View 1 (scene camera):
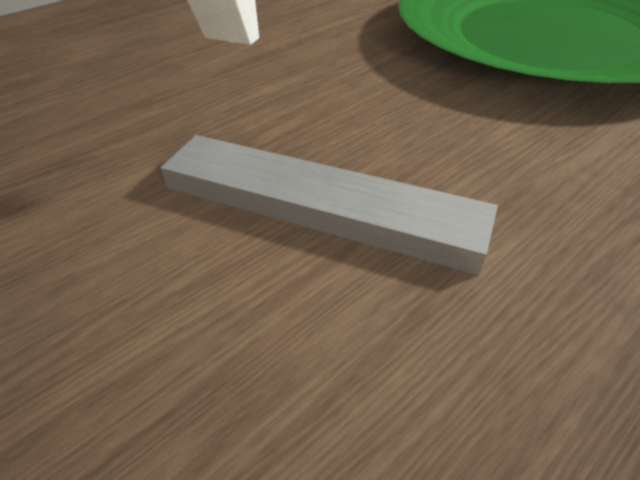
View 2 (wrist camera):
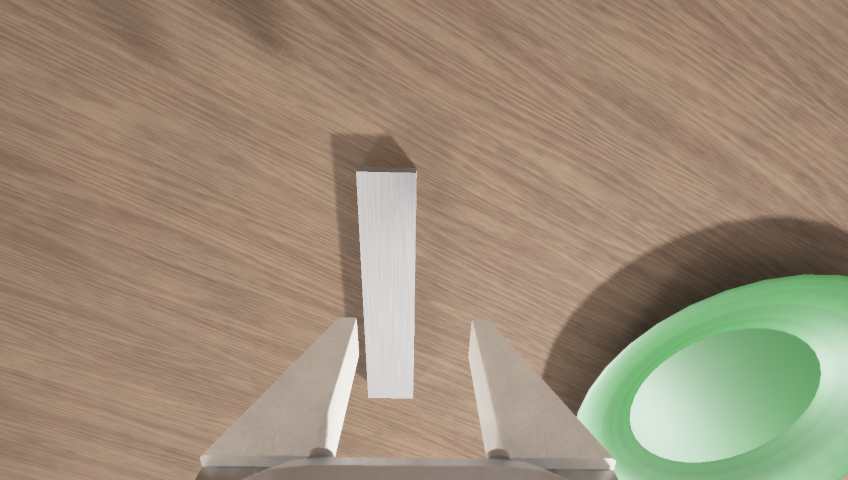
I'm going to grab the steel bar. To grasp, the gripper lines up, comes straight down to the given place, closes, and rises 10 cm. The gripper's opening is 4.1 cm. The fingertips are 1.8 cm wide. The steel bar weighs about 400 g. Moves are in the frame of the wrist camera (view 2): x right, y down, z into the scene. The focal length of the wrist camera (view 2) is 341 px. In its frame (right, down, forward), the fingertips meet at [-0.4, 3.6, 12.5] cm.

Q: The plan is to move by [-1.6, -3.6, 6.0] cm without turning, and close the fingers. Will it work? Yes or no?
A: Yes

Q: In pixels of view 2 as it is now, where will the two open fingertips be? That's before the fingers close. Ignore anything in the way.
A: [350, 238] and [426, 239]
